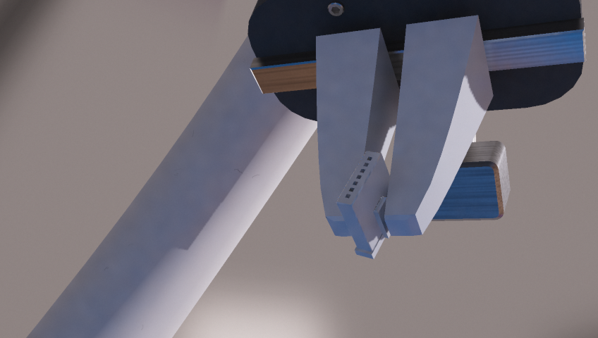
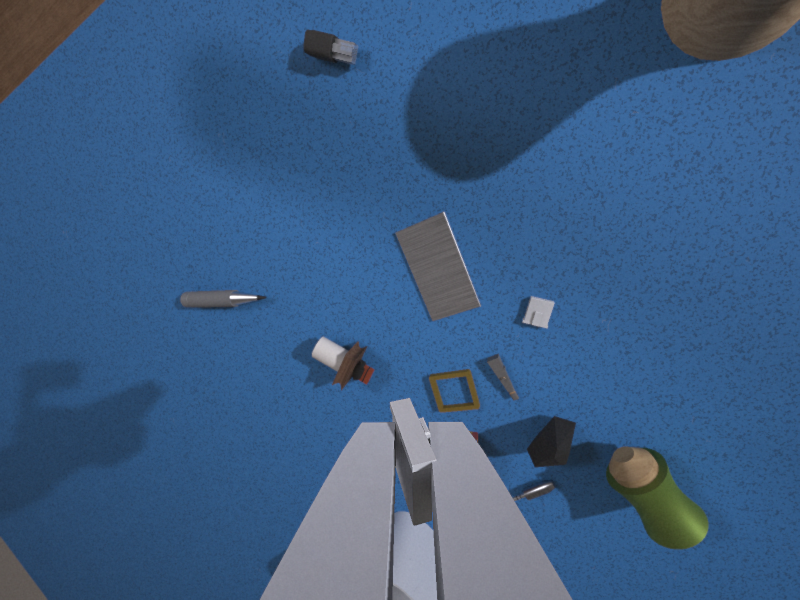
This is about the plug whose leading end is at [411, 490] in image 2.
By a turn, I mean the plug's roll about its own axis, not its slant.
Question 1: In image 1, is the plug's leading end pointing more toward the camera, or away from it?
Toward
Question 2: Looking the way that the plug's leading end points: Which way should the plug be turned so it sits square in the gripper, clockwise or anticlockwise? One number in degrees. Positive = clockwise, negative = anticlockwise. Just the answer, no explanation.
16.2
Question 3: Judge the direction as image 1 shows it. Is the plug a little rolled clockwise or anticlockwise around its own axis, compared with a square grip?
Clockwise
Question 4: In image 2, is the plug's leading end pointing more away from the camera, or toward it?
Away
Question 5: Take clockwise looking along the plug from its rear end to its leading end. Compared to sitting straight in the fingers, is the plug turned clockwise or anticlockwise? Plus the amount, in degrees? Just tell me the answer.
Anticlockwise, 16.2°
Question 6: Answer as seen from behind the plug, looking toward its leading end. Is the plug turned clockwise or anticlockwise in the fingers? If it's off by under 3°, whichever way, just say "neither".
Anticlockwise
